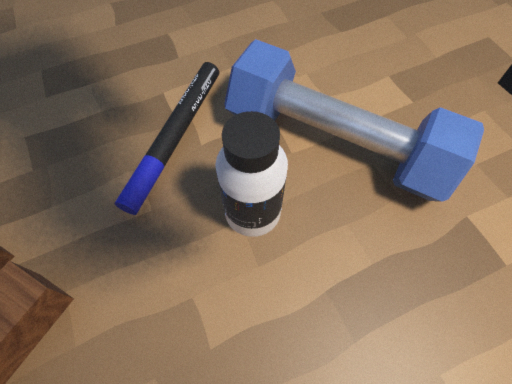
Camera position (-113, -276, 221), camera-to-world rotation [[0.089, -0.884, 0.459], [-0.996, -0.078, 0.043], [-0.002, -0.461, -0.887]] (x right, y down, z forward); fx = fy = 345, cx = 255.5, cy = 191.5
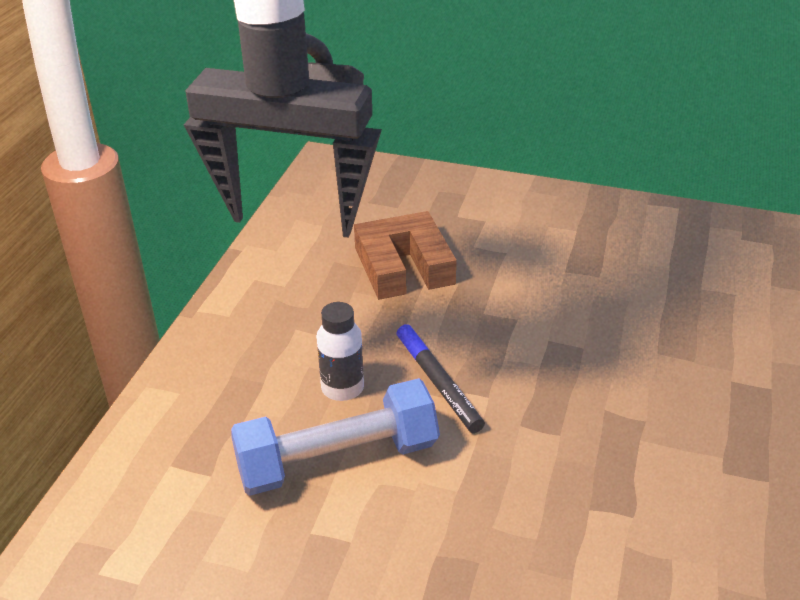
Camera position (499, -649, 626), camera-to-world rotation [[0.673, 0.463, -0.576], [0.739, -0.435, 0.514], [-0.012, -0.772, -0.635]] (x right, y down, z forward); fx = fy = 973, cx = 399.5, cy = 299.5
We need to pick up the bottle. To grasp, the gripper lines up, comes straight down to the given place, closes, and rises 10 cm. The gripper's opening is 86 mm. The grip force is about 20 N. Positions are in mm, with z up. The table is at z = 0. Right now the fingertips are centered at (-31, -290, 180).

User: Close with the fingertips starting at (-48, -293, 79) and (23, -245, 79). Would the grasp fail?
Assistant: No
